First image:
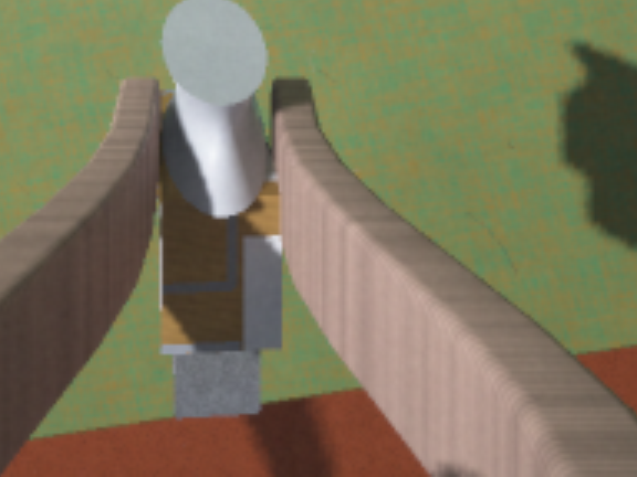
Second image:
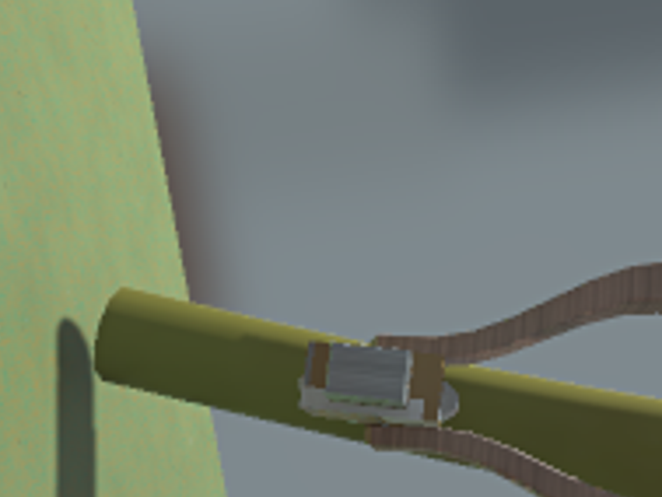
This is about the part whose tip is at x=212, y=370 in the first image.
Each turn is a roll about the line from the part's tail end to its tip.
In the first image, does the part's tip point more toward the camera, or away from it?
away
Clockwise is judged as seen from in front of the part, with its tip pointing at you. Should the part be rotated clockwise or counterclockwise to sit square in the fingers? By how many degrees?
counterclockwise, 4°
